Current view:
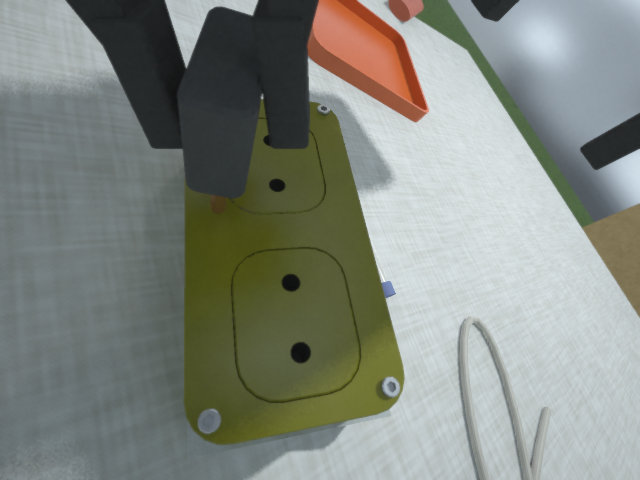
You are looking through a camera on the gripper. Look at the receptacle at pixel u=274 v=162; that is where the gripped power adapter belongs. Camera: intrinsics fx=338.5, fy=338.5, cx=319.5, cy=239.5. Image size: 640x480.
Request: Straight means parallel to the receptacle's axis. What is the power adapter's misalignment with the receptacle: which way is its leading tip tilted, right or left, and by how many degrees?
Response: Left, 4 degrees
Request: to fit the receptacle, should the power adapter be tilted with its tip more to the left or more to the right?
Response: right
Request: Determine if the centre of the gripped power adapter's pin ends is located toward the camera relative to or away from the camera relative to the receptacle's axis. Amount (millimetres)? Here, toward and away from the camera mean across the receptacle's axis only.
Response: Toward, 10.6 mm
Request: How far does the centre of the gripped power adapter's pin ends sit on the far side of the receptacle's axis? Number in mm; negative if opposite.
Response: -10.6
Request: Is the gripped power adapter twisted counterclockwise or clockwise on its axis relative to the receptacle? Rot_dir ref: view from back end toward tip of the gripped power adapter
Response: Clockwise
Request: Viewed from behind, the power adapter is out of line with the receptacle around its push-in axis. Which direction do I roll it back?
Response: Counterclockwise
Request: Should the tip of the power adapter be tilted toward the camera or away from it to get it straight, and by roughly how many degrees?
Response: Away from the camera, 2°
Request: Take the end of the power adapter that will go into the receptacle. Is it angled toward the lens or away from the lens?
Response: Toward the lens
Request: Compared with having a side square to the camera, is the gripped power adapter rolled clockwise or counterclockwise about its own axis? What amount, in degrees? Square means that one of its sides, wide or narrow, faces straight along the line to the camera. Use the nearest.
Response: Clockwise, 7°
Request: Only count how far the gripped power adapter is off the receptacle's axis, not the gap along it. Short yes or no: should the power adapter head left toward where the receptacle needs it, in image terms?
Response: No
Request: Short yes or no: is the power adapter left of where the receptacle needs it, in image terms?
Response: Yes
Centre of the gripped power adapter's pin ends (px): (223, 183)
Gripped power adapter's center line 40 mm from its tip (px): (229, 65)
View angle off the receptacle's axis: 41°
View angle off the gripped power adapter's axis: 38°
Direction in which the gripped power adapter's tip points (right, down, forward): [-0.27, 0.48, 0.83]
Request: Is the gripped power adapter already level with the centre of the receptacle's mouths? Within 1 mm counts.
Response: Yes
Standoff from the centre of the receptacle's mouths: 0.7 mm
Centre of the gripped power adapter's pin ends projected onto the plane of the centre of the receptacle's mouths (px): (223, 184)
